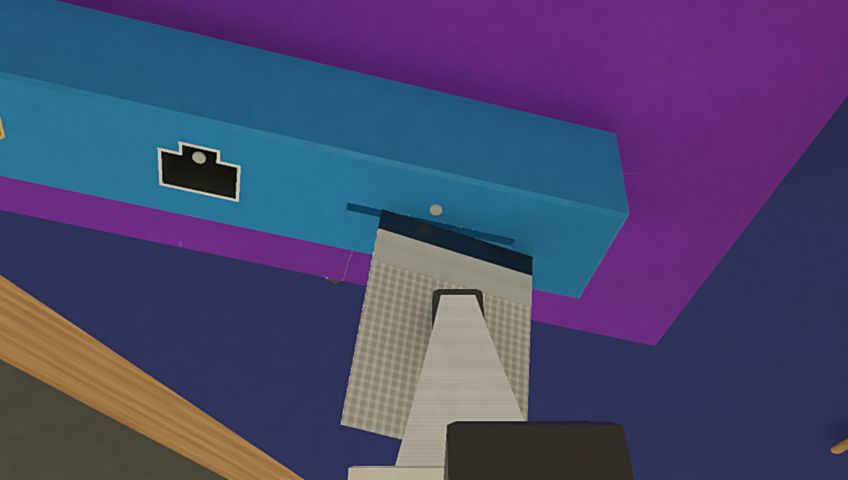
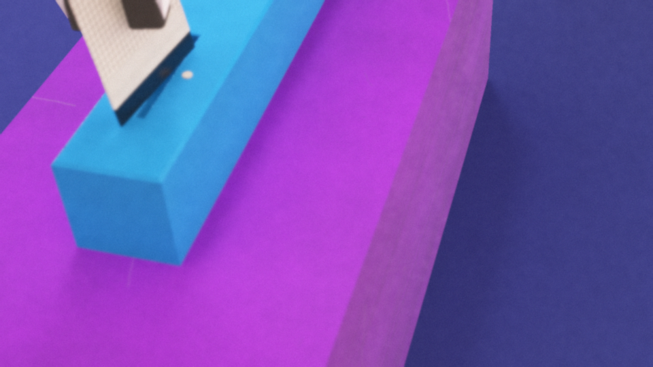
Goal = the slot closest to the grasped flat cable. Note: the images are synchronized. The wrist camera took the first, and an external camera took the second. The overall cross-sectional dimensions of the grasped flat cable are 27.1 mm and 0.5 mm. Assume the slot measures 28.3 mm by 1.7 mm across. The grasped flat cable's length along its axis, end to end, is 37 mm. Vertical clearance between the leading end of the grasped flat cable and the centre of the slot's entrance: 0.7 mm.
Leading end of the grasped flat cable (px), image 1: [458, 234]
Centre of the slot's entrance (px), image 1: [430, 225]
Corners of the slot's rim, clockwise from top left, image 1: [347, 203], [513, 240], [510, 247], [346, 211]
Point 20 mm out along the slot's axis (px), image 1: [420, 320]
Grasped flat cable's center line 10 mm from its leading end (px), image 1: [453, 284]
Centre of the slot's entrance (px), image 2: [169, 73]
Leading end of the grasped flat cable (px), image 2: [159, 85]
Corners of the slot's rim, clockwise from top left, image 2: [192, 34], [199, 35], [143, 117], [135, 116]
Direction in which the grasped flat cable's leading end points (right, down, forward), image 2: [0.20, 0.76, 0.62]
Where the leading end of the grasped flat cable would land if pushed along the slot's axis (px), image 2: [160, 87]
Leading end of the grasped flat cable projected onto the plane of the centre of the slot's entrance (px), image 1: [458, 231]
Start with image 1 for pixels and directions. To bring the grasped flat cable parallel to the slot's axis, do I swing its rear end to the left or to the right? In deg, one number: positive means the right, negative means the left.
+1.6
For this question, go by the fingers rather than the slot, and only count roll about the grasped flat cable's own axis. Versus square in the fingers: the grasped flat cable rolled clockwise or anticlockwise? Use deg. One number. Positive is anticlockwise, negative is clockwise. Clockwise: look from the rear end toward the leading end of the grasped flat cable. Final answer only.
-20.5
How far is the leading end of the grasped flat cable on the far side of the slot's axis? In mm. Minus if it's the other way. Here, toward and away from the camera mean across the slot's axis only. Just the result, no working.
+1
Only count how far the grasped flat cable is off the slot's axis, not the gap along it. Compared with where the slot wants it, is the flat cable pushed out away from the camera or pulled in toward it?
Pushed out
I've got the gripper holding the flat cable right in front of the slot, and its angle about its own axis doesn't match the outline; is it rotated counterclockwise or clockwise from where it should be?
It's rotated 8.3° clockwise from where it should be.
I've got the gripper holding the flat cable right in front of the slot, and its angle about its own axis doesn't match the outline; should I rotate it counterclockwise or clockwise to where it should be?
Rotate it 8.3° counterclockwise.
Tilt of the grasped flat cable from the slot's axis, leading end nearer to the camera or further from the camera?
Nearer
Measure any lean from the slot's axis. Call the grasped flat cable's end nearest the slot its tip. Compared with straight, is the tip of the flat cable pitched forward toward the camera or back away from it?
The tip is pitched forward toward the camera.
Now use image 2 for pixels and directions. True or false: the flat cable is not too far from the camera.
True
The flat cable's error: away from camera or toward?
Toward the camera.
